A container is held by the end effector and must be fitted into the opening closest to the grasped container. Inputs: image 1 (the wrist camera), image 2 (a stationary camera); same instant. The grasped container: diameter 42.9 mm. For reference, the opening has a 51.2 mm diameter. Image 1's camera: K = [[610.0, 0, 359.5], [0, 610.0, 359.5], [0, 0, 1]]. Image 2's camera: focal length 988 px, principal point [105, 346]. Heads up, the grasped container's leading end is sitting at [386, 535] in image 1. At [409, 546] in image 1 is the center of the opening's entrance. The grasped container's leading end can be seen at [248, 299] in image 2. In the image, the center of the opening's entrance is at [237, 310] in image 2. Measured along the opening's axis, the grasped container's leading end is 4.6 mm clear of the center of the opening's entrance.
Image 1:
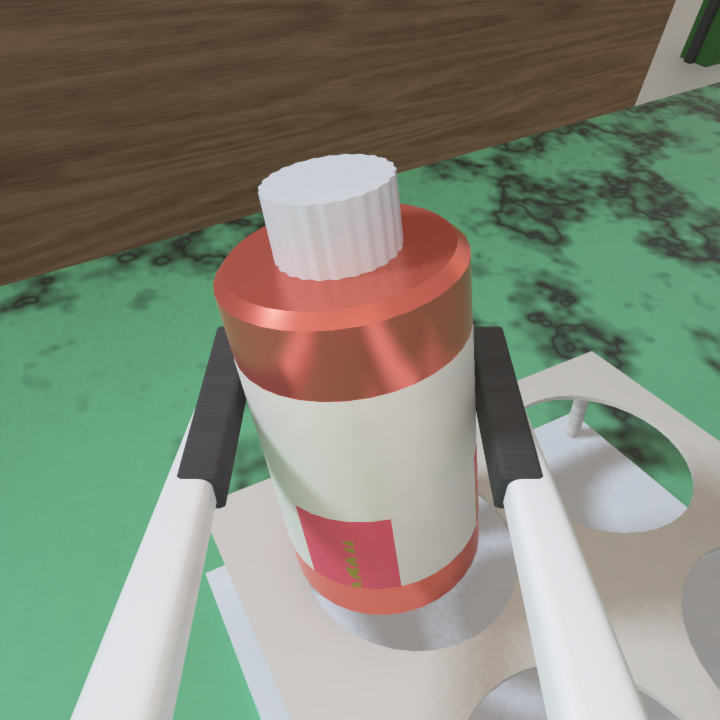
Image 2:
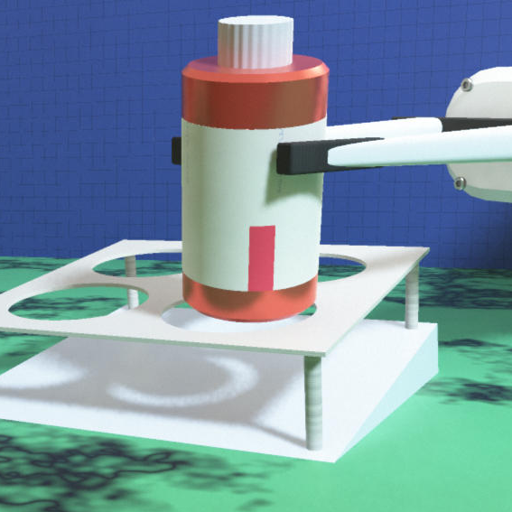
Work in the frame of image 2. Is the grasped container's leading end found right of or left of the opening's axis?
Right
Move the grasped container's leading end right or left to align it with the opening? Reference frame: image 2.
Left
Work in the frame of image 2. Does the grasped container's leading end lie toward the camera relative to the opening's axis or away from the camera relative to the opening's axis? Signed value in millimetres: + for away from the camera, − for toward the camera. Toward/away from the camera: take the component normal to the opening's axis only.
-4.2
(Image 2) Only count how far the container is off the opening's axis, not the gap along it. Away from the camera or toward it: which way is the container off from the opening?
toward
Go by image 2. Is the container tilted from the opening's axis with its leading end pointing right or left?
Left
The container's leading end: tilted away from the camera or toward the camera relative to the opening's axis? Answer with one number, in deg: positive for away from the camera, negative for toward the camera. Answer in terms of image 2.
7.0
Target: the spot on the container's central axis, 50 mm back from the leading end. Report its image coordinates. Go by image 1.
[358, 366]
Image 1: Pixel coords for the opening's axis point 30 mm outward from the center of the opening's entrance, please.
[416, 459]
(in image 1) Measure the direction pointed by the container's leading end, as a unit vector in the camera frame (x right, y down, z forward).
[0.13, 0.80, 0.58]
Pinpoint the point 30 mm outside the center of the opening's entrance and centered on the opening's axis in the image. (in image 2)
[233, 219]
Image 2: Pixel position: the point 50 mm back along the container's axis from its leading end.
[252, 145]
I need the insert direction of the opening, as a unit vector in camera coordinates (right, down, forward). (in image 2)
[0.08, 0.95, 0.29]
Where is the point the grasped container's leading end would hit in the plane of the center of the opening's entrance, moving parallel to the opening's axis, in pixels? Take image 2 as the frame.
[249, 312]
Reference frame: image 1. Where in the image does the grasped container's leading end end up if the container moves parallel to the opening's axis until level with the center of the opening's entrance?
[386, 546]
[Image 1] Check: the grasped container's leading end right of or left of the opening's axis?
Left
